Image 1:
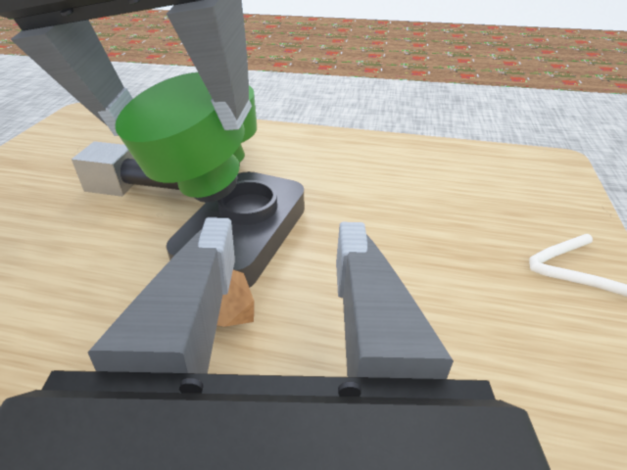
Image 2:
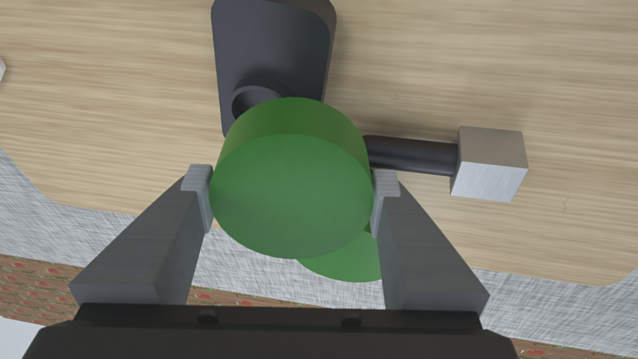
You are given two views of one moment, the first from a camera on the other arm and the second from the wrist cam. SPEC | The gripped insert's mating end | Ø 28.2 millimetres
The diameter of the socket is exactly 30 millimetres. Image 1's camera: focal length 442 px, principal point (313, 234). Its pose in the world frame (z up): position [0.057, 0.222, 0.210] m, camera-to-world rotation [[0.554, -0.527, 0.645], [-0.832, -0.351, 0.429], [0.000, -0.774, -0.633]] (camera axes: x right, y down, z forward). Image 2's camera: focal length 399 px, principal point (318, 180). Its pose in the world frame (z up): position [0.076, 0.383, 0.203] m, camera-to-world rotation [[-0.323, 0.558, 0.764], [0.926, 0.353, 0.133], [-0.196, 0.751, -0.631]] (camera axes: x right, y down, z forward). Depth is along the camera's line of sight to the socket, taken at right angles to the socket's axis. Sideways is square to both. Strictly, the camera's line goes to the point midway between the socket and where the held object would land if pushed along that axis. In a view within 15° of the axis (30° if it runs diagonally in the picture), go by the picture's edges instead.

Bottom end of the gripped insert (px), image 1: (215, 186)
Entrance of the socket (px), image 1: (247, 195)
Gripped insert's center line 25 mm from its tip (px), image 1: (196, 152)
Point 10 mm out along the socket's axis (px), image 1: (245, 181)
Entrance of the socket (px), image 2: (261, 115)
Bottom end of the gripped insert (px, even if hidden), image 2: (298, 125)
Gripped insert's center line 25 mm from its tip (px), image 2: (295, 155)
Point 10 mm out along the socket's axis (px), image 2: (255, 129)
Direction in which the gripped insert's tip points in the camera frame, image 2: [0.00, -0.61, 0.79]
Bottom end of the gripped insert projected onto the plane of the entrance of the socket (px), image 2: (300, 119)
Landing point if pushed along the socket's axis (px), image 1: (216, 192)
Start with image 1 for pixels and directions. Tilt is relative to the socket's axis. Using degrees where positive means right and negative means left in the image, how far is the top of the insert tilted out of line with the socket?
-15°
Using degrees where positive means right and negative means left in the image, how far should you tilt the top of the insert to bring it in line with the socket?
15°
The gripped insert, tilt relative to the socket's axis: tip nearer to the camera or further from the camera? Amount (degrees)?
6° further
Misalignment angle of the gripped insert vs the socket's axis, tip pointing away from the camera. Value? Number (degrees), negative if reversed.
6
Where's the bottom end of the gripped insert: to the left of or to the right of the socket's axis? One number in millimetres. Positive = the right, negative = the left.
-17.4
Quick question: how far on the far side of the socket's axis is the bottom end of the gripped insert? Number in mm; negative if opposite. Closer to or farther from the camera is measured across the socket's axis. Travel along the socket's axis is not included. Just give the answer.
7.6
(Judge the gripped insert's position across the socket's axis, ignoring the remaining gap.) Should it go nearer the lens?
Yes
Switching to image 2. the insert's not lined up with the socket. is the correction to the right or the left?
to the left
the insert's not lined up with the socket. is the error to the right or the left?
to the right
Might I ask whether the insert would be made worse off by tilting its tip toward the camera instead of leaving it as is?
No
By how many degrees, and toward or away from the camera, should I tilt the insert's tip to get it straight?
15 degrees, toward the camera.
